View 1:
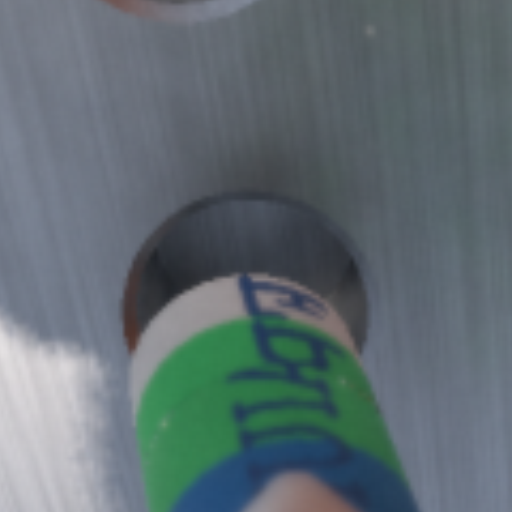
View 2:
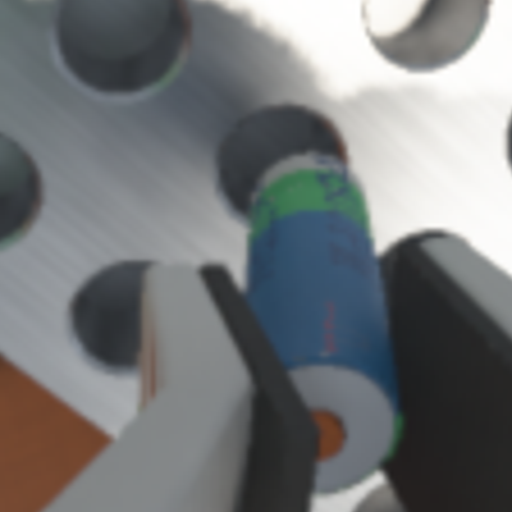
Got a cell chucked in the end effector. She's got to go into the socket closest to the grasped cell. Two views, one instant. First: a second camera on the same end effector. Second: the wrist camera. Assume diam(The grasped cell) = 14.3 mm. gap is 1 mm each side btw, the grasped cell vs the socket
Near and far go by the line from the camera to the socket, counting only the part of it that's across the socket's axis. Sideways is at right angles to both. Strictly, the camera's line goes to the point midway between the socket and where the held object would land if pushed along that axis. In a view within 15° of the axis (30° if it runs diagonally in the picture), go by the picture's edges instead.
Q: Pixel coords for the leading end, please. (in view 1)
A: (244, 379)
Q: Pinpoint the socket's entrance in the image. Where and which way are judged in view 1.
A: (253, 322)
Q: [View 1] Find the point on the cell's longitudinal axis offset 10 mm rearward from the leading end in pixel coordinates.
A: (269, 470)
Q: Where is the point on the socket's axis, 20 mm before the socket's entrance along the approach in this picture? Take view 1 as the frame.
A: (251, 457)
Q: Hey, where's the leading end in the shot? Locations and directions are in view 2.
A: (308, 208)
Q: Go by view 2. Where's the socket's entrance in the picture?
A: (281, 170)
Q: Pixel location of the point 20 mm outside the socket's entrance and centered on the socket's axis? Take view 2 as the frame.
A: (312, 227)
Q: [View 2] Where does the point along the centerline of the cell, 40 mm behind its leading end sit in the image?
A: (314, 372)
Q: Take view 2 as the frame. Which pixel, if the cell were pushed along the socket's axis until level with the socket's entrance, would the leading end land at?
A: (289, 174)
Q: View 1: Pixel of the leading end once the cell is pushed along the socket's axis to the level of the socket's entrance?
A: (246, 304)
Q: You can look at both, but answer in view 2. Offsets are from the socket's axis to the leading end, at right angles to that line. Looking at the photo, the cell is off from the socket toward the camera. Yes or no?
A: No
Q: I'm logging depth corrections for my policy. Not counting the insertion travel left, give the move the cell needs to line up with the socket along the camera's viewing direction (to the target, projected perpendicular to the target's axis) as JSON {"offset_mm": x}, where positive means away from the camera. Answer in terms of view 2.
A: {"offset_mm": -1.2}
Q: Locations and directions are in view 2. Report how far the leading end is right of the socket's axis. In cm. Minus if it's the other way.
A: +0.07
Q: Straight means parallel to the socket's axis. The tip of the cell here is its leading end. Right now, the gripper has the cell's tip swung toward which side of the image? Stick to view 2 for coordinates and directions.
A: Right
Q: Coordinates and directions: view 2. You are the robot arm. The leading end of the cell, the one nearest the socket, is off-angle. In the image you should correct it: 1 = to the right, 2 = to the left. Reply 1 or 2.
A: 2
